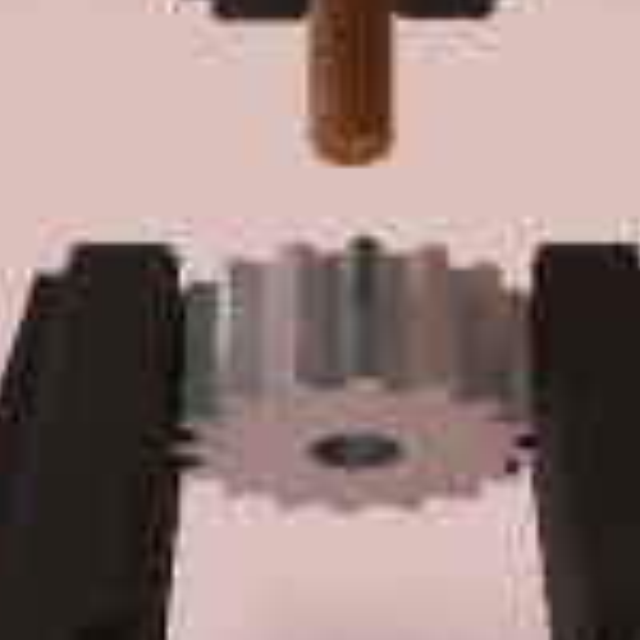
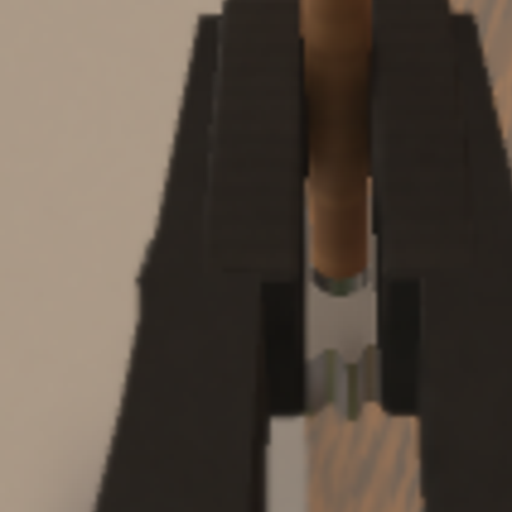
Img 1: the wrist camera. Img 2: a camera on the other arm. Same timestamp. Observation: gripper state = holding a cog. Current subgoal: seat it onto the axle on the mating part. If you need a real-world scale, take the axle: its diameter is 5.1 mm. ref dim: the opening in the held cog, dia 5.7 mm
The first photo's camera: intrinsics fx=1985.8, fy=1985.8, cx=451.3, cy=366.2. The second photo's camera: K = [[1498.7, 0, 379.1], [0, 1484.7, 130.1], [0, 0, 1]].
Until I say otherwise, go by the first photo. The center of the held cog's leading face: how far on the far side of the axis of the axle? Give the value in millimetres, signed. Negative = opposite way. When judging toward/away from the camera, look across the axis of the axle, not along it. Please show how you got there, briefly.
The first photo: leading end at (355, 320), axle at (351, 150)
The second photo: leading end at (340, 274), axle at (340, 259)
Let g be the gap along the axis, d the offset away from the first photo's camera, and s the offset to the right in the first photo
s ≈ 0.2 mm
In the first photo it looks 10.2 mm out along the axis: 0.9 g + 0.44 d = 10.2
In the second photo it looks 1.4 mm out along the axis: 0.63 g - 0.78 d - 0.03 s = 1.4
Solving: g = 8.8 mm, d = 5.3 mm
Final answer: 5.3
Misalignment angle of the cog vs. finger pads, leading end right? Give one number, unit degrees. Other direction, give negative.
0
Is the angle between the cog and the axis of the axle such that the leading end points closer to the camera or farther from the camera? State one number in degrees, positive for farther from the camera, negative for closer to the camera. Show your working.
If it were straight, the cog would be seen about 69° from end-on
It's seen about 65° from end-on
Its back end leans 69 - 65 = 4° closer to the camera, so its leading end points farther from the camera
Final answer: 4
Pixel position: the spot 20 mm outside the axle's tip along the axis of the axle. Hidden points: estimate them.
(352, 473)
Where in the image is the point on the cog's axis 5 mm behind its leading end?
(355, 396)
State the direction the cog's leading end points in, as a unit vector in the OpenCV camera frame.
[-0.02, -0.91, 0.40]
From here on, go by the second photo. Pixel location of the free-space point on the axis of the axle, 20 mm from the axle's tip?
(342, 386)
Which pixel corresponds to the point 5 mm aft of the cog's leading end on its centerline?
(341, 308)
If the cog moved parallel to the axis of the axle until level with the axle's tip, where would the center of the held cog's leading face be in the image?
(339, 214)
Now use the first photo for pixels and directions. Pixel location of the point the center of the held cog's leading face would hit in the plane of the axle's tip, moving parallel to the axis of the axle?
(354, 188)
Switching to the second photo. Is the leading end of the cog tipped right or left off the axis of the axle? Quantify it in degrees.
0°
